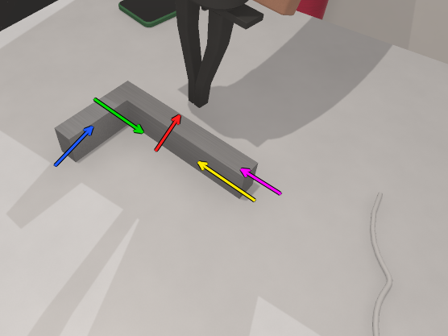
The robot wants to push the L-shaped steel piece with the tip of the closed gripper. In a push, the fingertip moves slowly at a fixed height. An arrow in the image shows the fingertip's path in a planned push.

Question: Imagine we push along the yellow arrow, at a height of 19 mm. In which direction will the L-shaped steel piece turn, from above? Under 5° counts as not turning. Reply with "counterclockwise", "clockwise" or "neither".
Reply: neither
